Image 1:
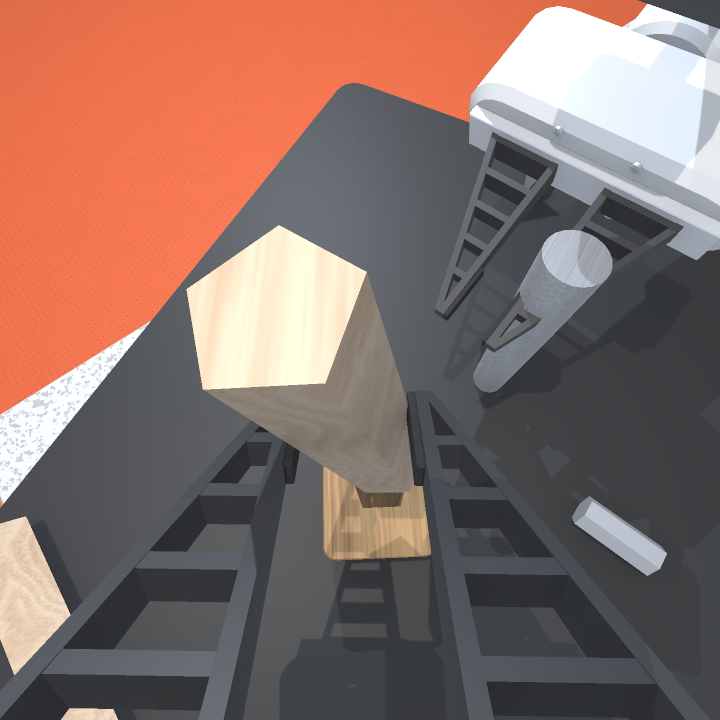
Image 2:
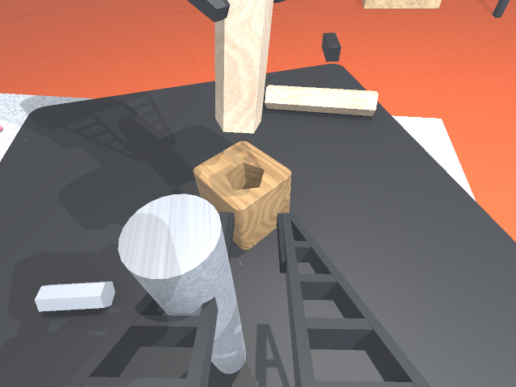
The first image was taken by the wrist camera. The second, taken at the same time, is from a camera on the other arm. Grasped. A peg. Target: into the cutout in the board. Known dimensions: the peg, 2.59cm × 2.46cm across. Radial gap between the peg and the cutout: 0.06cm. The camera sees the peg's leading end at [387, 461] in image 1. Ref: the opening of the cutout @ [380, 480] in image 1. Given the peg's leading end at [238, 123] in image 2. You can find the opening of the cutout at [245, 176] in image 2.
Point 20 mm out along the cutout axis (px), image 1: [382, 473]
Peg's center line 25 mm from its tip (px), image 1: [376, 447]
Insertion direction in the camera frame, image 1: [0.00, 0.40, 0.92]
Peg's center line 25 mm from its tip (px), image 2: [240, 77]
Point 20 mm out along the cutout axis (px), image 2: [242, 153]
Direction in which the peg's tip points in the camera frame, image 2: [-0.09, 0.76, 0.64]
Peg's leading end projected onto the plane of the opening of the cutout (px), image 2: [244, 177]
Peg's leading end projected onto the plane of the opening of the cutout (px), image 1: [381, 479]
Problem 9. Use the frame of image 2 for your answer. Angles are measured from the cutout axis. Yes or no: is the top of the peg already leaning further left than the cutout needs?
no
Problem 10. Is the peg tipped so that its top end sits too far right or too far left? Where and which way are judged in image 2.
right
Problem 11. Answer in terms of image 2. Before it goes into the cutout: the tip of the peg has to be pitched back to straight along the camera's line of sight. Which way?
Away from the lens
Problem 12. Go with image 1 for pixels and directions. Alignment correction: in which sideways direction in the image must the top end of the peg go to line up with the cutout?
Right
